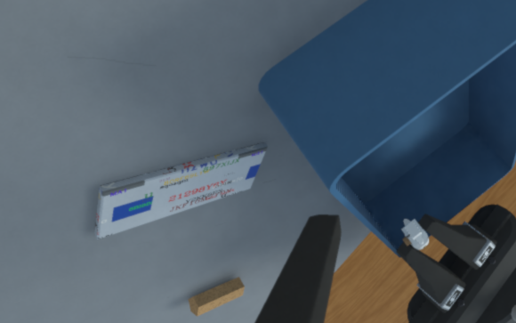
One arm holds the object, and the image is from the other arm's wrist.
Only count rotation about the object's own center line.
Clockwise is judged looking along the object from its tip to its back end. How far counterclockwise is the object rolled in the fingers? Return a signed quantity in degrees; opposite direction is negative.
-13.5
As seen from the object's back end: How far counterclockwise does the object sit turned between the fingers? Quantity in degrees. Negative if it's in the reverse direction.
13.5
